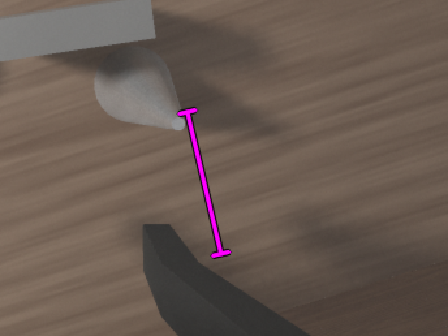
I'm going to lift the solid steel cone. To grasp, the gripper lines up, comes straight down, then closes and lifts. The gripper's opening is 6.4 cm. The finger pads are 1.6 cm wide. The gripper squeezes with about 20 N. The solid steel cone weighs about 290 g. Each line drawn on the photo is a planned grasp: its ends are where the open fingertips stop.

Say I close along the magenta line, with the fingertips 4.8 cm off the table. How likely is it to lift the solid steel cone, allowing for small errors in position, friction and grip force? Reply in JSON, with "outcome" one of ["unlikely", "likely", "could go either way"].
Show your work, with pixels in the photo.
Open fingertips: (187, 112) and (221, 253)
Way in: a finger hits the solid steel cone at (183, 117).
Answer: {"outcome": "unlikely"}
